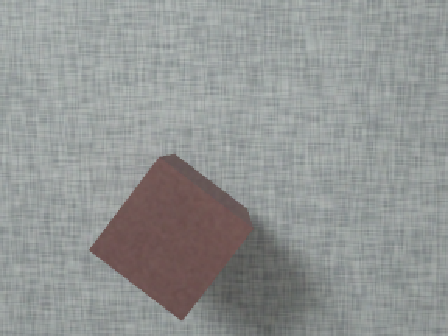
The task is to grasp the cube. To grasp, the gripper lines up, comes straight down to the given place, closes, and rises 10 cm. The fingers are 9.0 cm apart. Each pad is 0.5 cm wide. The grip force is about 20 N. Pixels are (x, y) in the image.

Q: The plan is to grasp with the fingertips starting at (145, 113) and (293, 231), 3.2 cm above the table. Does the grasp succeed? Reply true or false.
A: false
